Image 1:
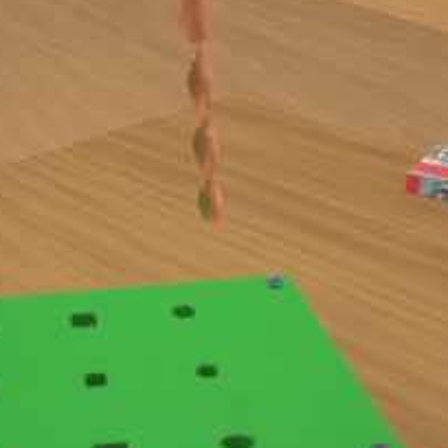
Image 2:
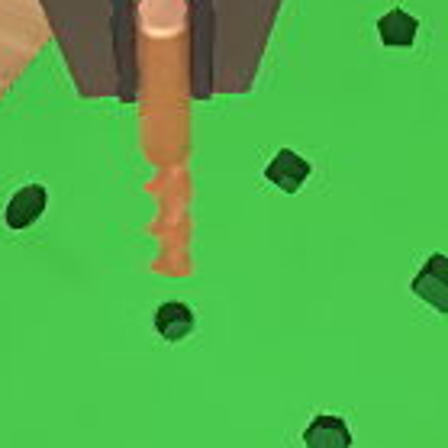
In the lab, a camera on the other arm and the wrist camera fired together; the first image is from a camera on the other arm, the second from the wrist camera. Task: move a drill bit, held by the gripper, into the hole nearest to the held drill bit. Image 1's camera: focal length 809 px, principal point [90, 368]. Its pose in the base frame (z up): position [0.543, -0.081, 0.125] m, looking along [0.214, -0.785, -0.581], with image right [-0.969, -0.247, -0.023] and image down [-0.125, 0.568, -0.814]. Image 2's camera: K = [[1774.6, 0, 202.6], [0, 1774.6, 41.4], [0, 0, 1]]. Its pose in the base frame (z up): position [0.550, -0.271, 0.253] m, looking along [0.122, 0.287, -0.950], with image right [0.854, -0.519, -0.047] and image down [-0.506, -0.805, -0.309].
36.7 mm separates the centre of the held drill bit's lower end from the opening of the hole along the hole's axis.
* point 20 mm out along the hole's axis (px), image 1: [213, 293]
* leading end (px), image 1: [210, 217]
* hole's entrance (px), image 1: [207, 369]
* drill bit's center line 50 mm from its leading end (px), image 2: [164, 83]
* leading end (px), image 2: [170, 267]
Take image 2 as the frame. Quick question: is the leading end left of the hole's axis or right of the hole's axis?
right
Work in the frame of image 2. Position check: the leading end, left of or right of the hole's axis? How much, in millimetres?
right, 2.0 mm
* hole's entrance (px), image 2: [173, 319]
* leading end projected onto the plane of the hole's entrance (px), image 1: [200, 366]
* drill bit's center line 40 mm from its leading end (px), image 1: [194, 10]
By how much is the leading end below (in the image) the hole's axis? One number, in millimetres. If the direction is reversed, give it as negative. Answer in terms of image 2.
0.0
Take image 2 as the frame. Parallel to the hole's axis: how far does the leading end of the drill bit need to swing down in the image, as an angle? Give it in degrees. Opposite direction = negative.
-8
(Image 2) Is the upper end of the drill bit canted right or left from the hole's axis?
right
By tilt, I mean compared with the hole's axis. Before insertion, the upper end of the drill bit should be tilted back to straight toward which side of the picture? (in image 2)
Left
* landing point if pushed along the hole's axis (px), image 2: [188, 319]
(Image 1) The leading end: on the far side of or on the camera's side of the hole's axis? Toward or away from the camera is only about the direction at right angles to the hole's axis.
far side
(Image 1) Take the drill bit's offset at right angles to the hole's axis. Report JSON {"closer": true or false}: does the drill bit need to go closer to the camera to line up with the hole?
{"closer": true}
